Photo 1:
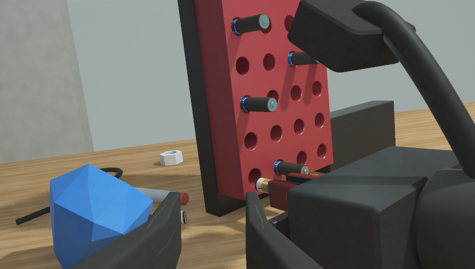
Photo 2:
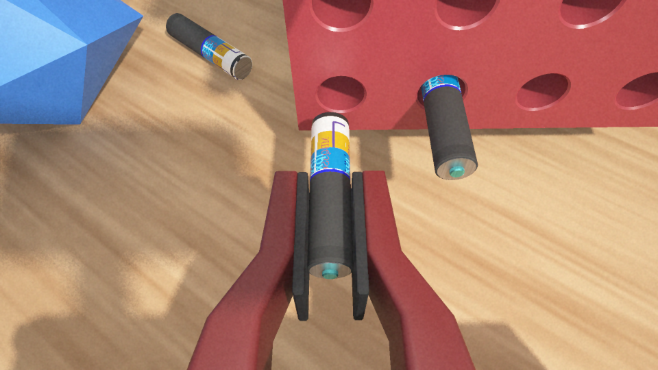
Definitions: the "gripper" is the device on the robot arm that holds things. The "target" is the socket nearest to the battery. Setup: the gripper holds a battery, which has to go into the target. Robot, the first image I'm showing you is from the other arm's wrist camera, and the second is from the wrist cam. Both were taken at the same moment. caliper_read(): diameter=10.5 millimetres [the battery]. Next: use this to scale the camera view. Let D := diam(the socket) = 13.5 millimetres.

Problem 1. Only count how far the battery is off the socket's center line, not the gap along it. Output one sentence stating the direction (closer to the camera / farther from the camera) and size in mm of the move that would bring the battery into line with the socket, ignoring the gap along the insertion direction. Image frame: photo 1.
Move it 1.2 mm farther from the camera.

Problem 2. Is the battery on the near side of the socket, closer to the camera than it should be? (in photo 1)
Yes

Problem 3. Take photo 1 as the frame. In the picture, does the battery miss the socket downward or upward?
It misses downward in the picture.

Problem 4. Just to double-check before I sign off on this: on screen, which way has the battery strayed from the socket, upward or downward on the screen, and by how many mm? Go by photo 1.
Downward, 4.7 mm

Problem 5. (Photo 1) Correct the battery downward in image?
No
